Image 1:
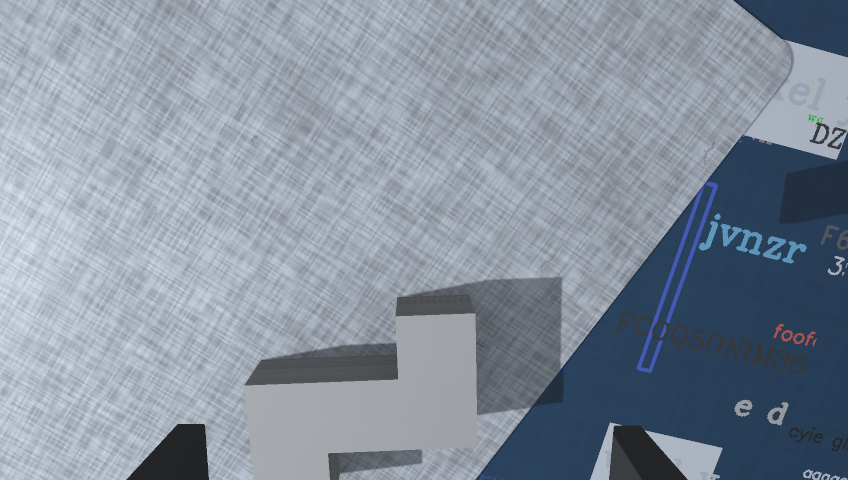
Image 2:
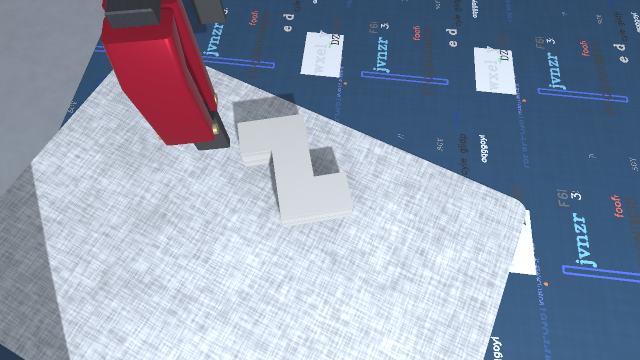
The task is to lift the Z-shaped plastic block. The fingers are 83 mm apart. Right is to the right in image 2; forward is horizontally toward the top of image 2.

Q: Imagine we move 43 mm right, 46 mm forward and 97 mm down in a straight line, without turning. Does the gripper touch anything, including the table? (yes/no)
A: yes
